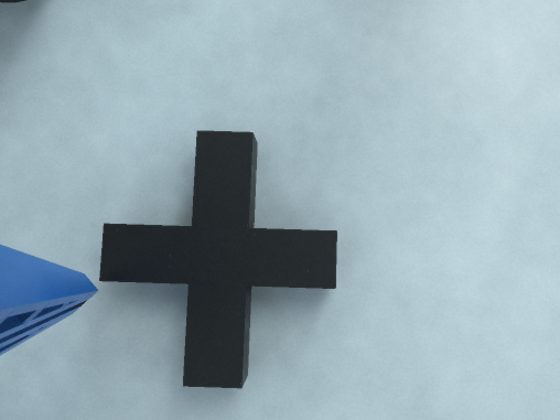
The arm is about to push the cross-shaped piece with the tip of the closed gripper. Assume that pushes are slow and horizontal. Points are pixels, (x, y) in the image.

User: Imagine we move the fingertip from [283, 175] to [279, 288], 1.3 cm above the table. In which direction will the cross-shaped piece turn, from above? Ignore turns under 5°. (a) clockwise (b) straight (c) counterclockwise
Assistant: a
